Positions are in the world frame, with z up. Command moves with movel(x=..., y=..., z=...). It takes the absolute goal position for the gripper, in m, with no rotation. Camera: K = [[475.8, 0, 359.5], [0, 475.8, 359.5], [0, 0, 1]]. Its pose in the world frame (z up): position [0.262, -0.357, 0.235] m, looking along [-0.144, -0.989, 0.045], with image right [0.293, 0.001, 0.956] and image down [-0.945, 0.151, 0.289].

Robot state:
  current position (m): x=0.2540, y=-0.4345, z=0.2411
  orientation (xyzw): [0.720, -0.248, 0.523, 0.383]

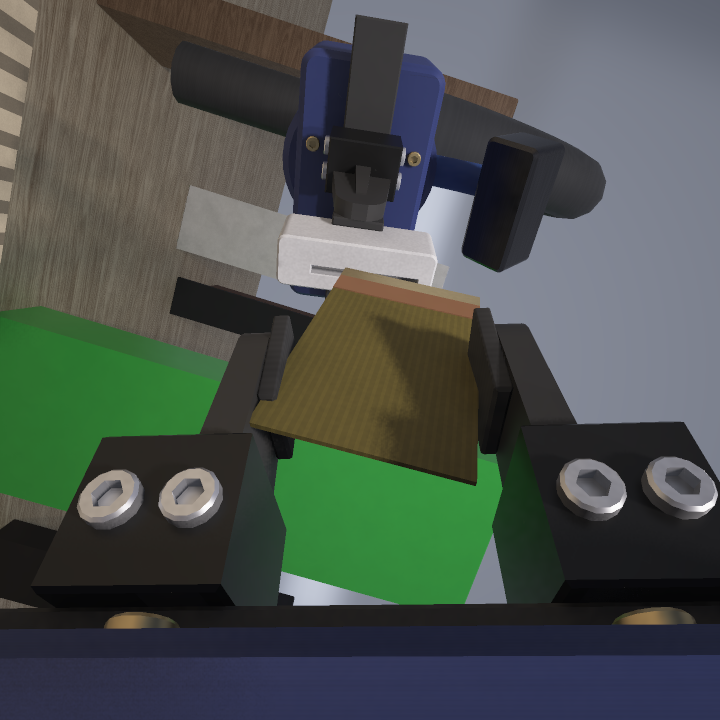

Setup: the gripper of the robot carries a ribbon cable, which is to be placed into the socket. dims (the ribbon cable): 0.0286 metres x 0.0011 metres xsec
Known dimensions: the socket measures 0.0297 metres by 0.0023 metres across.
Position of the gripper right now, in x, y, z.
x=0.2540, y=-0.4345, z=0.2411

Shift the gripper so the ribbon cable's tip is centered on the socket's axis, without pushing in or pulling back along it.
movel(x=0.2394, y=-0.4413, z=0.2351)
